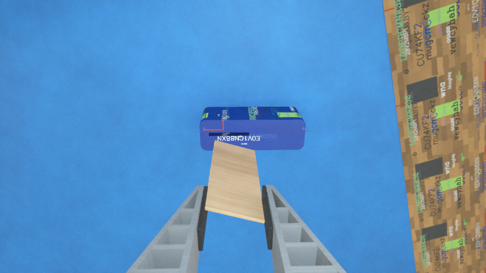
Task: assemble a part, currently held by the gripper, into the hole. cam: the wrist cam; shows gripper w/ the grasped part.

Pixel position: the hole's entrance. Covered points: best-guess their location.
(229, 134)
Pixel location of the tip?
(234, 146)
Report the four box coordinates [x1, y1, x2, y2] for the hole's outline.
[208, 132, 249, 136]
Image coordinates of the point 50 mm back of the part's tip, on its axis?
(234, 174)
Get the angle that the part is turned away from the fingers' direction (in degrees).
1°
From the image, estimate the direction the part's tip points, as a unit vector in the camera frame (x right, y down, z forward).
[-0.03, -0.38, 0.92]
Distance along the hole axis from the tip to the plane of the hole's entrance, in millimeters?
20.6 mm
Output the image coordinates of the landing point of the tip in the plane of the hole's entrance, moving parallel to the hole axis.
(234, 137)
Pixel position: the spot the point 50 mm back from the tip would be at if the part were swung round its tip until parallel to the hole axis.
(234, 175)
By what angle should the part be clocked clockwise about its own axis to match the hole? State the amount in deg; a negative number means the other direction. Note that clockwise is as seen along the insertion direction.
-17
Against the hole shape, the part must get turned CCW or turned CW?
CCW
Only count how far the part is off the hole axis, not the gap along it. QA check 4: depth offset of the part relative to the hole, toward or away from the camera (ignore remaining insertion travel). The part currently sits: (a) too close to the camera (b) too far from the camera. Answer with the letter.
b
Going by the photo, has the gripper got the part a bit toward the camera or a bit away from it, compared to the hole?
A bit away from the camera, 2.8 mm.
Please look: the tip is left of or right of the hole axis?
Right
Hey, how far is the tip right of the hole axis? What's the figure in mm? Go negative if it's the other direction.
5.3
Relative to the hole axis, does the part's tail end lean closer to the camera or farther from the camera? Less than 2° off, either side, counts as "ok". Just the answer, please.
ok
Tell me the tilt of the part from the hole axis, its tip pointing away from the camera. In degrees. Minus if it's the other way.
0
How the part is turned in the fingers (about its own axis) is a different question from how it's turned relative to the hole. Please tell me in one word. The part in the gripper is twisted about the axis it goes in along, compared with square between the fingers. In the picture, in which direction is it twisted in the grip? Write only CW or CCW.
CW
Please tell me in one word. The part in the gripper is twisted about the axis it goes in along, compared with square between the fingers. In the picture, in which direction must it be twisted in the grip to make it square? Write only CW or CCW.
CCW
